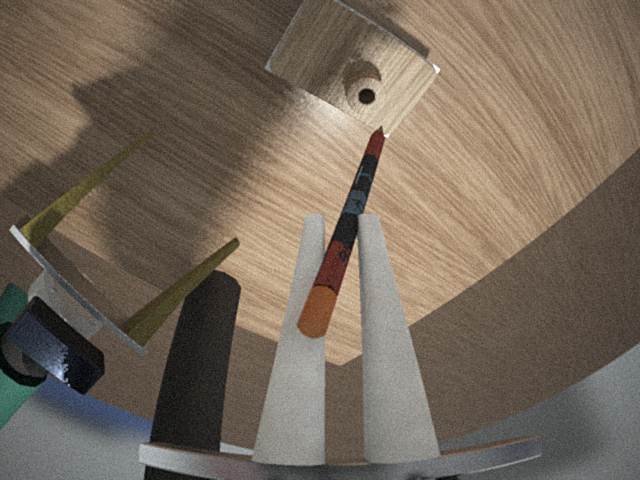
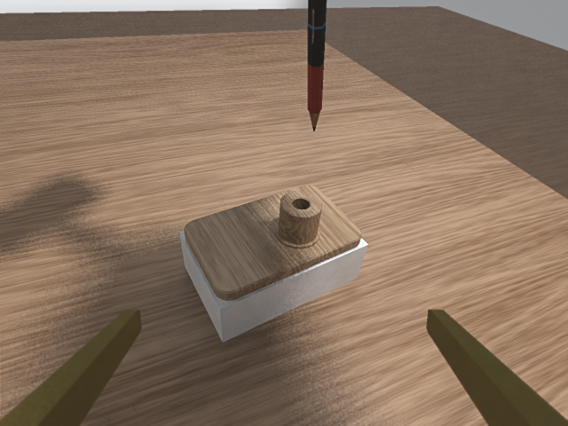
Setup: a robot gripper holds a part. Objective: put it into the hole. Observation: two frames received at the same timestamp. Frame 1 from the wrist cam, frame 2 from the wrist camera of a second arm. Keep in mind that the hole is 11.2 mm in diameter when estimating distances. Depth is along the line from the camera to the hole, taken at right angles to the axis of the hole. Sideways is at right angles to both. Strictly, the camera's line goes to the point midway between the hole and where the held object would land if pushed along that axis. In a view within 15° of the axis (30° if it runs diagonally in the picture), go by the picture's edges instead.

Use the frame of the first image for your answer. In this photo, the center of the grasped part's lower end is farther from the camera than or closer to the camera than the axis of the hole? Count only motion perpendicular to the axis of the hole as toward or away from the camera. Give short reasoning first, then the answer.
The first image: leading end at [381, 126], hole at [366, 96]
The second image: leading end at [314, 131], hole at [301, 203]
Let g be the gap along the axis, d the offset away from the first image's camera, and s the offset to the right in the first image
s ≈ 0.9 mm
In the first image it looks 17.4 mm out along the axis: 0.32 g + 0.95 d - 0.01 s = 17.4
In the second image it looks 39.4 mm out along the axis: 0.78 g + 0.05 d + 0.63 s = 39.4
Solving: g = 49.7 mm, d = 1.6 mm
So: Farther
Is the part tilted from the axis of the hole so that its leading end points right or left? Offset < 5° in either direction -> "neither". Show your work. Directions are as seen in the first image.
Leading end at [381, 126]
50 mm back along its center line: [366, 171]
If it were straight, that would be at [401, 173]
The difference has a component of 31.5 px left
At about 2.47 px/mm, that's 31.5 / 2.47 = 12.8 mm
Its rear end leans asin(12.8 / 50) = 15° that way, so its leading end points right
So: Right
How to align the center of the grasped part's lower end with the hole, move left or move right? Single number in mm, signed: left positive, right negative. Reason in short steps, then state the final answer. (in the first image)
Leading end at [381, 126], hole at [366, 96]
Gap along the axis ≈ 50.0 mm
Pushed straight in, it lands at [369, 98]
Its miss has a component of 1.4 px right
Scale that way ≈ 1.51 px/mm
Offset = 1.4 / 1.51 = 0.9 mm
So: 0.9
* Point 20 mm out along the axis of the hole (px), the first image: [371, 106]
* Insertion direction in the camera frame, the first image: [0.00, -0.66, 0.75]
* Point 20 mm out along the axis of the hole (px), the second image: [304, 177]
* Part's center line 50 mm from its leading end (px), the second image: [316, 42]
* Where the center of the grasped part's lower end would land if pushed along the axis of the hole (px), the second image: [304, 202]
